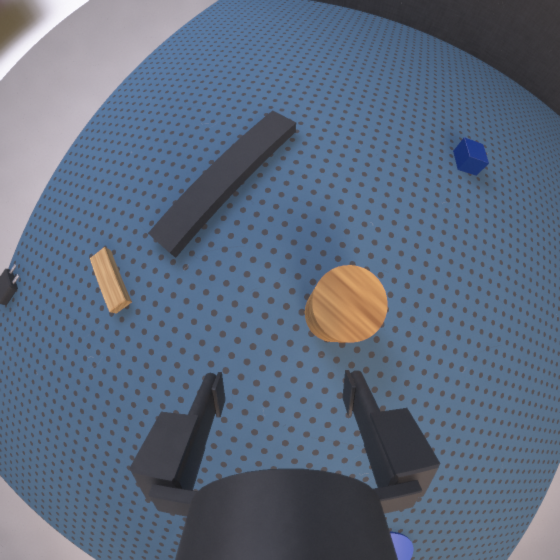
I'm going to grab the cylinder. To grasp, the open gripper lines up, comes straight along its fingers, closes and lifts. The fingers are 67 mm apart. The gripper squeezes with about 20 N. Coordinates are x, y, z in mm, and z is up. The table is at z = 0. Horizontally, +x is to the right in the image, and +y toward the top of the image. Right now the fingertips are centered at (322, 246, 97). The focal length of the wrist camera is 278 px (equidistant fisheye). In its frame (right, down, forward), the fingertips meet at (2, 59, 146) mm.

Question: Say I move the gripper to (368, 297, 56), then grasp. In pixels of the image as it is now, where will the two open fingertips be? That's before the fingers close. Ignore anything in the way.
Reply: (301, 304) and (390, 301)

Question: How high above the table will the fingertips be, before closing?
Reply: 56 mm

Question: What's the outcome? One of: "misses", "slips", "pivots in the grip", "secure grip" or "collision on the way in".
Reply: secure grip
